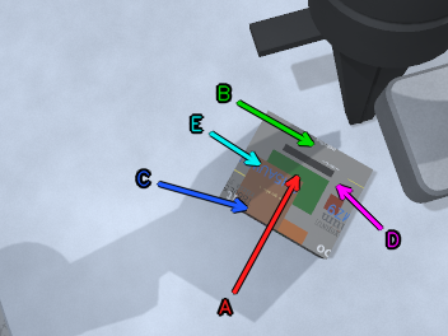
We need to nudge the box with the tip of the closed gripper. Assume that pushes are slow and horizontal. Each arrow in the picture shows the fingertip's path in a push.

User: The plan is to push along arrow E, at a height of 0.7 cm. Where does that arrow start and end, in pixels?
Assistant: From (211, 133) to (257, 163)

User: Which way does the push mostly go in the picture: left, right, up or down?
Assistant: right

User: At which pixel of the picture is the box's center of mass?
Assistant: (294, 185)

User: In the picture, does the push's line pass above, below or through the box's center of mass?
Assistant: Through it

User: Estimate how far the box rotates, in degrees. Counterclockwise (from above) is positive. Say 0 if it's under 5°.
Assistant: 0
